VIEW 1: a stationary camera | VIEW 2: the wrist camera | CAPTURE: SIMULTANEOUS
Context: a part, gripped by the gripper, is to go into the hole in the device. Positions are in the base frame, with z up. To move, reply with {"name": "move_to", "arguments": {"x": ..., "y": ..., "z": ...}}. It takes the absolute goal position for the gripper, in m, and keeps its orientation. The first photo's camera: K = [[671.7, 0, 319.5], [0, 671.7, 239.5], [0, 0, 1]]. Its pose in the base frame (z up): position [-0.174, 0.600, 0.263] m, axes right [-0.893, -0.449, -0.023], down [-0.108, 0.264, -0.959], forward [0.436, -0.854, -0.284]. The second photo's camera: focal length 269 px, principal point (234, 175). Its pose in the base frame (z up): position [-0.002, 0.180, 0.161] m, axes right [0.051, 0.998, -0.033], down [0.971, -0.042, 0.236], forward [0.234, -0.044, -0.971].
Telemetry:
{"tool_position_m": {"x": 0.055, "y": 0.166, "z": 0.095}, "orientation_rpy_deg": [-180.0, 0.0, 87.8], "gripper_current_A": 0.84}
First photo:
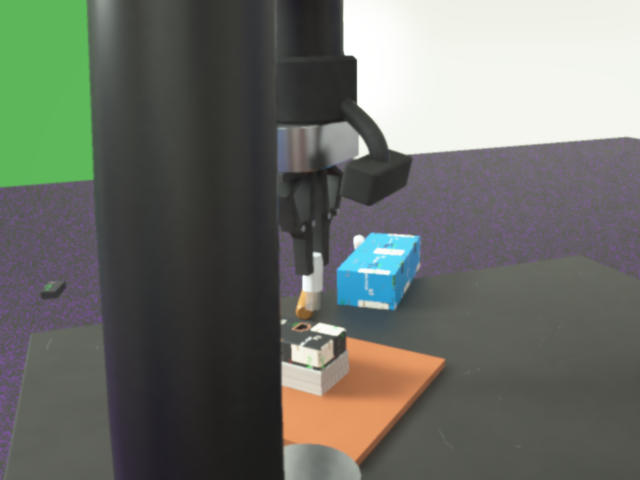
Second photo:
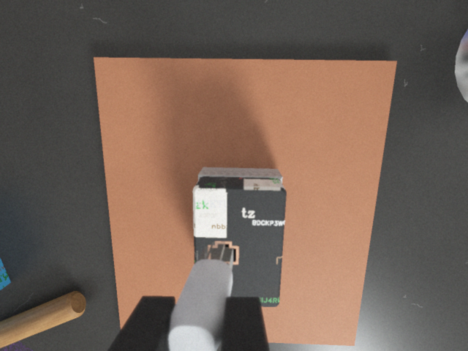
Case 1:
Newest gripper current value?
0.84 A
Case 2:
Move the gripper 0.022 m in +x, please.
{"name": "move_to", "arguments": {"x": 0.077, "y": 0.166, "z": 0.095}}
